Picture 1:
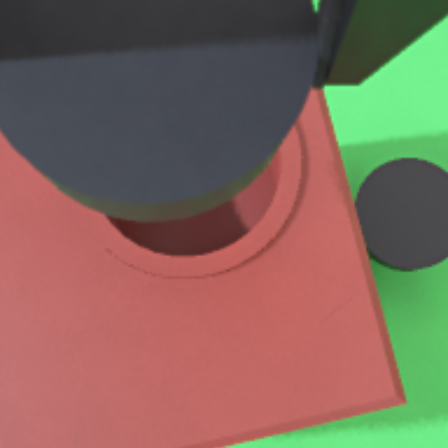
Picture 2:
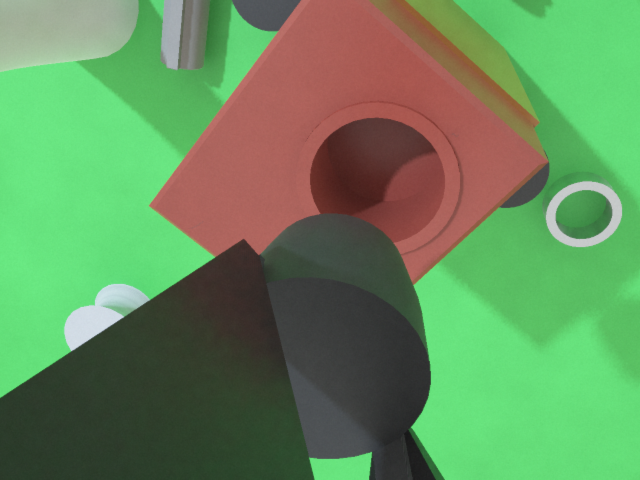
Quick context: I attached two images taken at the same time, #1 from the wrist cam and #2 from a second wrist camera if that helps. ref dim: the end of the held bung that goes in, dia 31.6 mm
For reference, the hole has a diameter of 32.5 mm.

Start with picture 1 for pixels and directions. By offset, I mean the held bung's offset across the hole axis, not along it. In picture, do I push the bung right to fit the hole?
Yes
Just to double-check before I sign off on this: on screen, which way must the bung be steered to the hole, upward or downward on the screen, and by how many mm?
Upward, 4 mm
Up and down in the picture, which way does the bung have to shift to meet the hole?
Up
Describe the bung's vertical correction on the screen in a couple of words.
Move it up
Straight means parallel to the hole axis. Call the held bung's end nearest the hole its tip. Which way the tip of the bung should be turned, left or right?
It should be turned to the right.
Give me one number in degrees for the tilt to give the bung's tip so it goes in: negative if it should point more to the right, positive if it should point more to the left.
-3°
